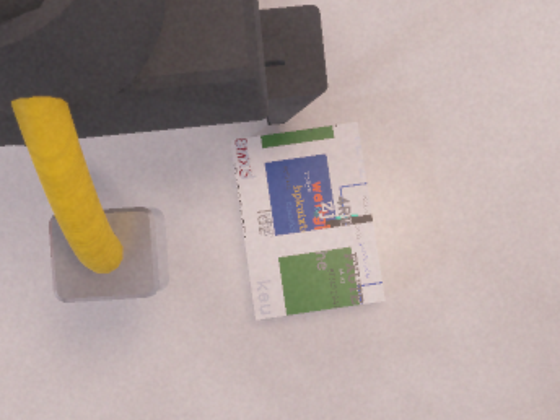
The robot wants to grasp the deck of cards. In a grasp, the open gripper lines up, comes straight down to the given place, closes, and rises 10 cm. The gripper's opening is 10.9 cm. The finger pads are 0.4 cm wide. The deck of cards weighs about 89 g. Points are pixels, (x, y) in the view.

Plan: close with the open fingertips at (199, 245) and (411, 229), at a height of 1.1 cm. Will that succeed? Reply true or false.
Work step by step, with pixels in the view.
Way in: clear.
The fingers overlap it by 0.8 cm from their tips.
Width at the pads: 6.5 cm
Once gripped, the pads press on it head-on.
Weight: about 89 g
Center of mass: (307, 221), 0.8 cm horizontally from the middle of where it's gripped
The pads can hold that.
Answer: true
